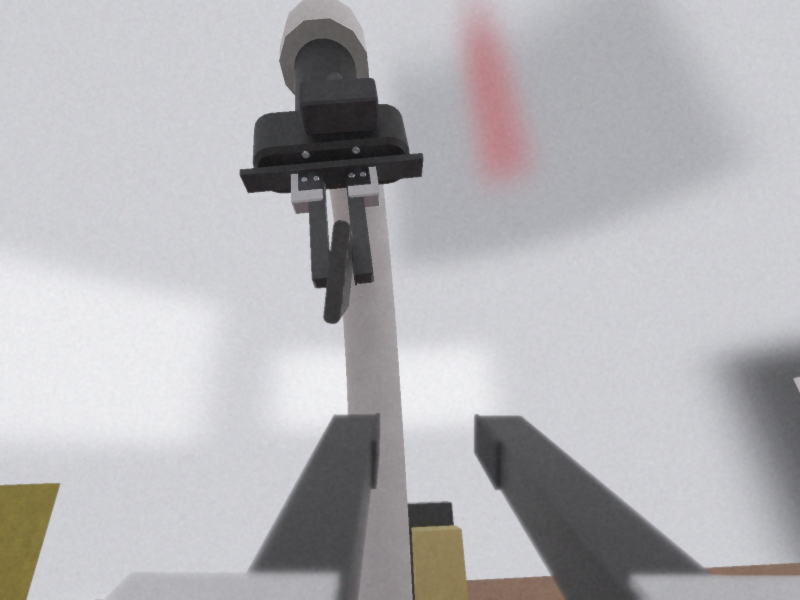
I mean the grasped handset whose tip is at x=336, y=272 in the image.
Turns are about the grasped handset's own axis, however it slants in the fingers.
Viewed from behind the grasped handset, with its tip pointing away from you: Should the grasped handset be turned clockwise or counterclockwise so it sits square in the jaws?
clockwise
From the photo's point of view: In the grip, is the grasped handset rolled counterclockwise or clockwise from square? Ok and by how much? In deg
13.2° clockwise
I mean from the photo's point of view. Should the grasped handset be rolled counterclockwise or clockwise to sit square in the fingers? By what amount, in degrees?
13.2° counterclockwise
